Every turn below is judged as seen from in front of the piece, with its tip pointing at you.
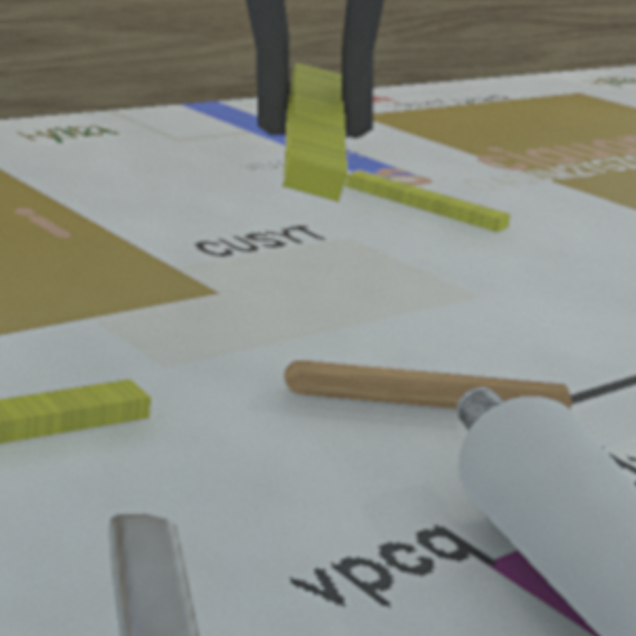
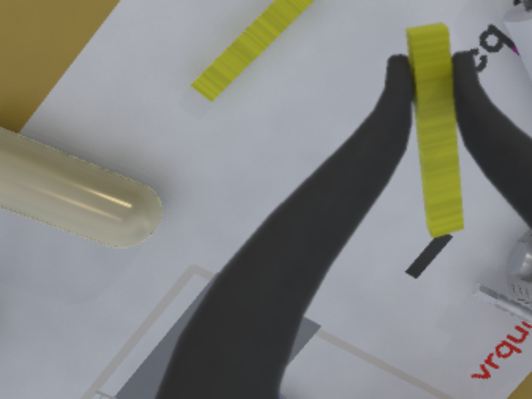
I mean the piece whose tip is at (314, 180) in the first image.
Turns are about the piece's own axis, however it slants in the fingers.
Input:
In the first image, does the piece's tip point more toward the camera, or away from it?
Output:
Toward
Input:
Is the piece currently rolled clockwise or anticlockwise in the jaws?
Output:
Clockwise
